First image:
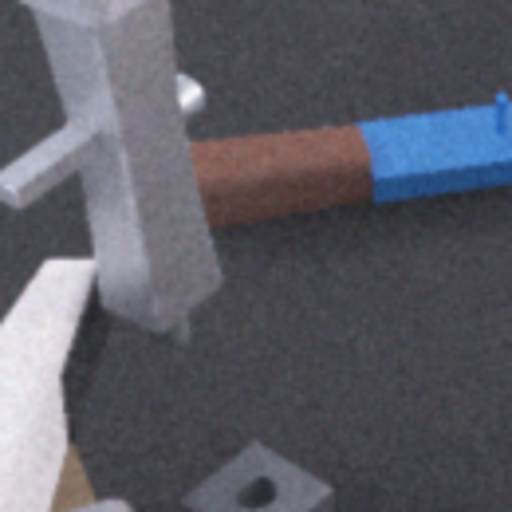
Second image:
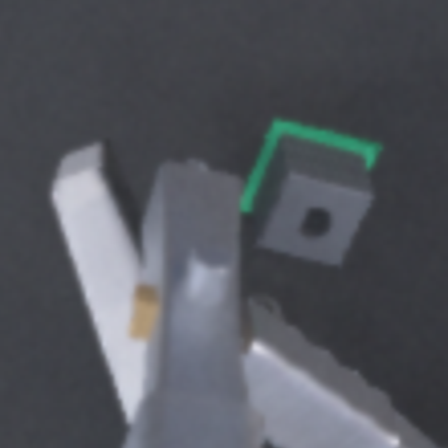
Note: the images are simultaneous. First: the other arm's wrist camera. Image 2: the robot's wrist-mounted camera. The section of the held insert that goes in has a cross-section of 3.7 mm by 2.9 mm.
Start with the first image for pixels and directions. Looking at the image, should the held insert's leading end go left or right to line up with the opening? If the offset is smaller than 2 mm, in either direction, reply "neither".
right
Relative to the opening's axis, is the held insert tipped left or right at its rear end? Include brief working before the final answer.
Leading end at [171, 337]
30 mm back along its center line: [118, 80]
If it were straight, that would be at [132, 80]
The difference has a component of 14.5 px left
At about 11.68 px/mm, that's 14.5 / 11.68 = 1.2 mm
Its rear end leans asin(1.2 / 30) = 2° that way, so its leading end points right
Answer: left
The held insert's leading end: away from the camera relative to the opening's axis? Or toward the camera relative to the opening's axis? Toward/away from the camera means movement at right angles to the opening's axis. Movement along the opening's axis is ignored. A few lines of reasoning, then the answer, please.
The first image: leading end at [171, 337], opening at [256, 492]
The second image: leading end at [191, 173], opening at [314, 222]
Let g be the gap along the axis, d the offset away from the first image's camera, and s the offset to the right in the first image
s ≈ -5.9 mm
In the first image it looks 15.9 mm out along the axis: 0.69 g + 0.73 d + 0.02 s = 15.9
In the second image it looks -7.1 mm out along the axis: 0.58 g - 0.76 d - 0.3 s = -7.1
Solving: g = 6.0 mm, d = 16.3 mm
Answer: away
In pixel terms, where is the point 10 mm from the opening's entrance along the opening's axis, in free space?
[246, 415]
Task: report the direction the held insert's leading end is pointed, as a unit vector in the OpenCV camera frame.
[0.06, 0.78, 0.62]
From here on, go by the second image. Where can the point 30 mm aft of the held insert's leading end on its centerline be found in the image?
[191, 367]
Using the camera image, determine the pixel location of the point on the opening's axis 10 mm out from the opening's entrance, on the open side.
[323, 277]
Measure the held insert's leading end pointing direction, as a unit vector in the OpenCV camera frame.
[-0.01, -0.70, 0.72]
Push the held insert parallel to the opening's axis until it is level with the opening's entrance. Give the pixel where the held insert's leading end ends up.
[189, 141]
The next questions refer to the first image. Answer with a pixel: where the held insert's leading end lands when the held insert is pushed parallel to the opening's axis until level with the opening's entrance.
[178, 382]
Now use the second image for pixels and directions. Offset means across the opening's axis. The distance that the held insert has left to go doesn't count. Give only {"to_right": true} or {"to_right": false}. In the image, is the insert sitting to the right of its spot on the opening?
{"to_right": false}
